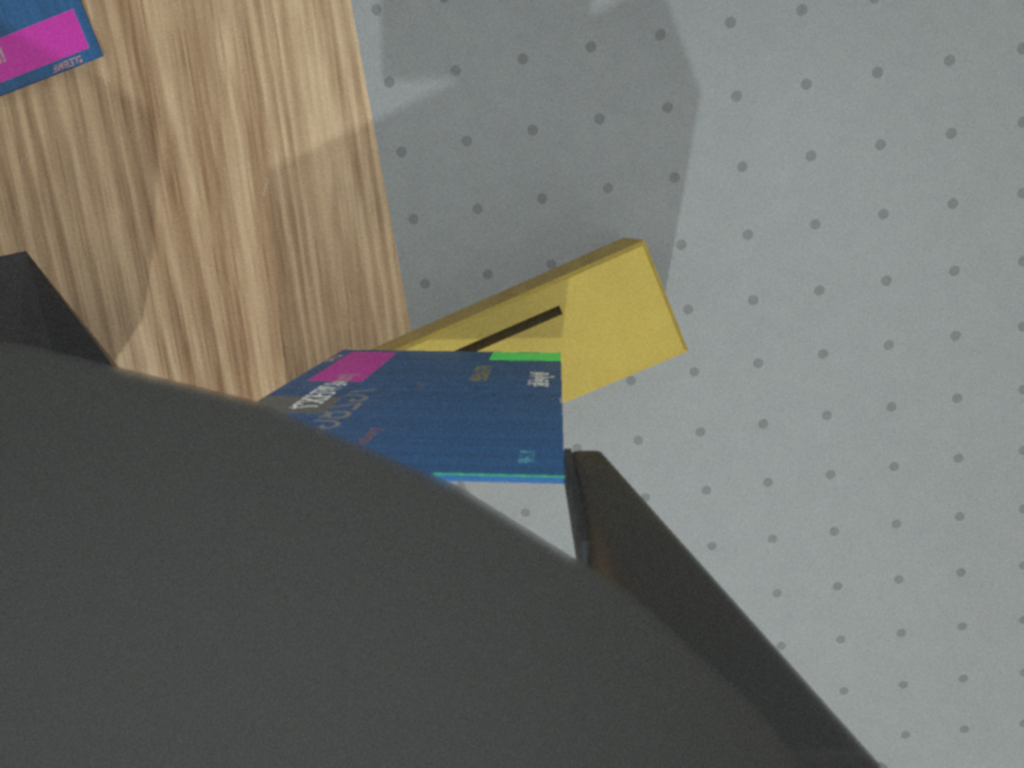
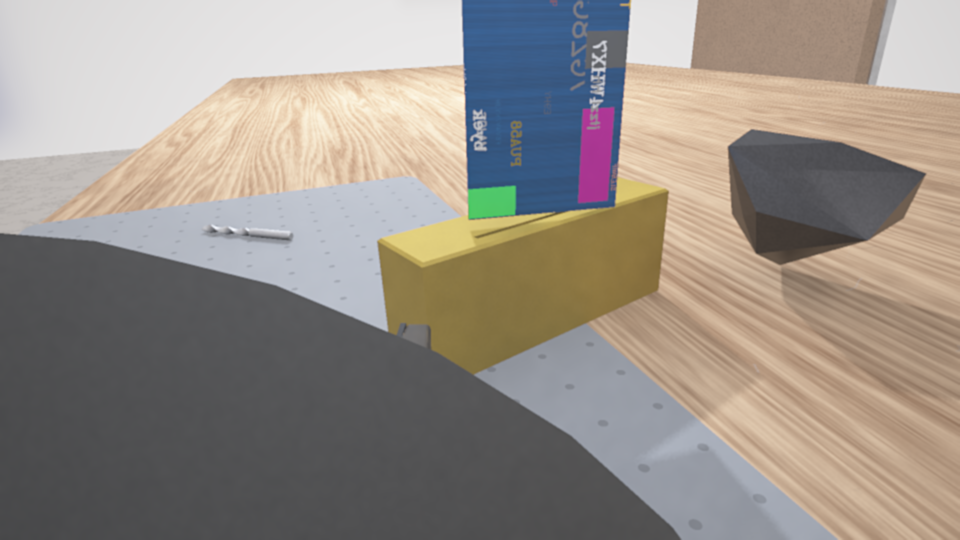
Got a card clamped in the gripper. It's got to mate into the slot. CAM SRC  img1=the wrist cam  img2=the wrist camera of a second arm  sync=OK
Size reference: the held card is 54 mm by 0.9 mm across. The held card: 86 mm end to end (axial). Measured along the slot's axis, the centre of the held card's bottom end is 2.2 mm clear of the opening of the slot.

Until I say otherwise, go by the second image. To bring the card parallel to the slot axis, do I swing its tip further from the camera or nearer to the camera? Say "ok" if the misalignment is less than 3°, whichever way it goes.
ok
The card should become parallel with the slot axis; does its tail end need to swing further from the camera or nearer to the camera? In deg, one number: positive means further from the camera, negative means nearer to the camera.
-1
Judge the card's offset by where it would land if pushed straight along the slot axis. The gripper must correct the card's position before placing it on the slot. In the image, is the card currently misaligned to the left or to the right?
To the right
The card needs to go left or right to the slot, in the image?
Left
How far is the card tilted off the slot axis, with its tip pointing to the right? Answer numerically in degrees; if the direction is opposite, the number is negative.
-1
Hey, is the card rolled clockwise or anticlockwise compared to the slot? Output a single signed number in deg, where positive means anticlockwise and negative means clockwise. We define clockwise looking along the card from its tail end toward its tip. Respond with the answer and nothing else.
-24
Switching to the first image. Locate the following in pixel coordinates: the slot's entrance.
x=458, y=354
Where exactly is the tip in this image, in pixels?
x=451, y=352
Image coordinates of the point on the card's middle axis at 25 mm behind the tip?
x=433, y=374
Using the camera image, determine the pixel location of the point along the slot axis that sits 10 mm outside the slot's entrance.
x=453, y=361
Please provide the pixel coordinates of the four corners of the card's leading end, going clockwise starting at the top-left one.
x=348, y=349, x=555, y=352, x=555, y=355, x=348, y=353
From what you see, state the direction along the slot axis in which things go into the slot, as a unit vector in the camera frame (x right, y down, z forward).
[0.04, -0.21, 0.98]
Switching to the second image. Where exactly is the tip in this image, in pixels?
x=543, y=213
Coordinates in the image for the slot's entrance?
x=538, y=219
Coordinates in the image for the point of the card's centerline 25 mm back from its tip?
x=545, y=141
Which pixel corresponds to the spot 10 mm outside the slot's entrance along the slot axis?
x=538, y=191
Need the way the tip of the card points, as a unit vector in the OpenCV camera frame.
[0.02, 0.92, 0.40]
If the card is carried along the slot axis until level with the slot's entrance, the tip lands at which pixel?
x=543, y=219
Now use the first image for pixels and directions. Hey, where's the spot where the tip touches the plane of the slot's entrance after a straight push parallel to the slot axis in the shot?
x=452, y=351
